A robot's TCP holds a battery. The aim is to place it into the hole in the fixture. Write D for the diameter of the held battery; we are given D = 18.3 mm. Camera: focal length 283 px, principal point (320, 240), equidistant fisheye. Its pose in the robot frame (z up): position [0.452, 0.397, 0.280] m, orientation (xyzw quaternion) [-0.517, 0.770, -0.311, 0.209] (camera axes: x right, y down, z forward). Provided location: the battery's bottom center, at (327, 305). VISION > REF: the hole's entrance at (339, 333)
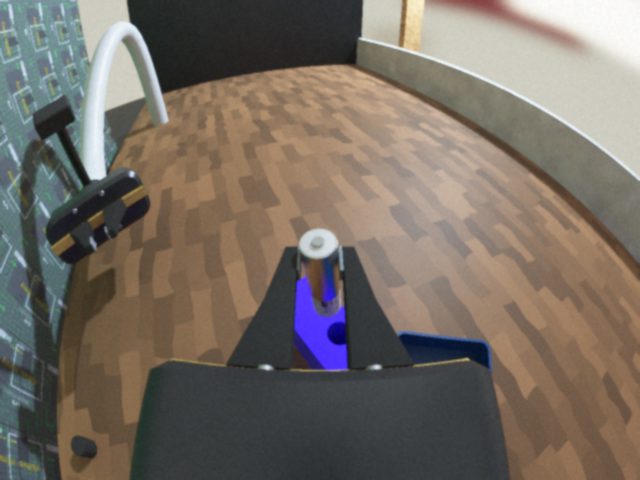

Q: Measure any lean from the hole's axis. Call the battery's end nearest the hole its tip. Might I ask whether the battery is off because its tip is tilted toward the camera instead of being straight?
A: No
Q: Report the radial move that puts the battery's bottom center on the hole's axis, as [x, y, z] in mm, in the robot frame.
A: [-9.3, -6.9, 0.0]
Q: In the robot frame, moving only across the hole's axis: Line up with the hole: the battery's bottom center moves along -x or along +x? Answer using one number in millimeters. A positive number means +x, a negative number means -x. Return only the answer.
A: -9
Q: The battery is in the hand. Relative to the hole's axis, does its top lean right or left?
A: Left
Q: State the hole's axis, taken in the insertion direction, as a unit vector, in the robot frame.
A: [0.00, 0.00, -1.00]
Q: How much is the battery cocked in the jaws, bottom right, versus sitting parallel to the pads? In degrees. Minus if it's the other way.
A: 5.0
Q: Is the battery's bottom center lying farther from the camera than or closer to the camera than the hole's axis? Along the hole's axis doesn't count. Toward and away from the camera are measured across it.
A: Farther
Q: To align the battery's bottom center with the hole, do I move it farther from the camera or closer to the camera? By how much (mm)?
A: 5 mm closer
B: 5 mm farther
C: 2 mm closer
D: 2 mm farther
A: A
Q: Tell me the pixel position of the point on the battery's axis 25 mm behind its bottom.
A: (324, 285)
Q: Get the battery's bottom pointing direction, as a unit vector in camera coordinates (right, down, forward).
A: [0.09, 0.64, 0.77]
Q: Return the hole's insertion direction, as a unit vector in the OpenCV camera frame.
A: [0.00, 0.69, 0.72]
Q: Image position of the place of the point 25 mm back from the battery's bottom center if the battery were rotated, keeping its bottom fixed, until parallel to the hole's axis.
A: (328, 283)
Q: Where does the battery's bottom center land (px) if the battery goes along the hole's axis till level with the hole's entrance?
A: (326, 326)
